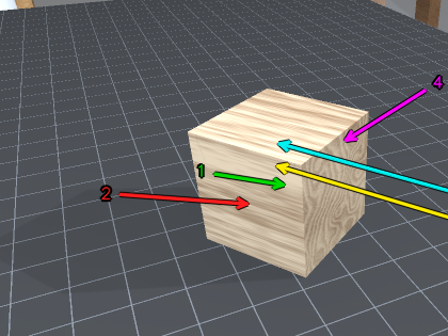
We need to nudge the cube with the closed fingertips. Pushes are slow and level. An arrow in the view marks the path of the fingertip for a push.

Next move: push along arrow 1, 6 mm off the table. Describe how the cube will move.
It slides, and turns clockwise by about 20° (seen from above).
